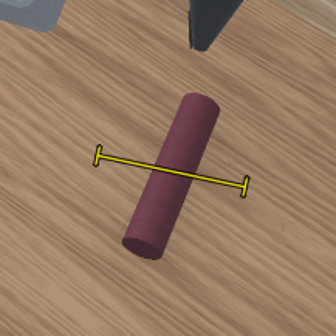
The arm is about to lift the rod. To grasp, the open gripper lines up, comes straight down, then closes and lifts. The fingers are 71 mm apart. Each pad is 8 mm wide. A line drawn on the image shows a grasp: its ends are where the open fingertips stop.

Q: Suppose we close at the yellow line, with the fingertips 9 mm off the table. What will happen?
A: It's held firmly, and lifts cleanly.
